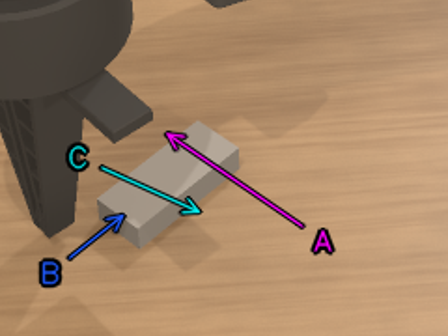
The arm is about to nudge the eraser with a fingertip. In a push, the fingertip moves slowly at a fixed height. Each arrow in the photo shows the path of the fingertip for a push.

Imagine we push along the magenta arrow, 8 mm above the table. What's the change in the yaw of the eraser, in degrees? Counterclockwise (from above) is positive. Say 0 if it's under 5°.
54
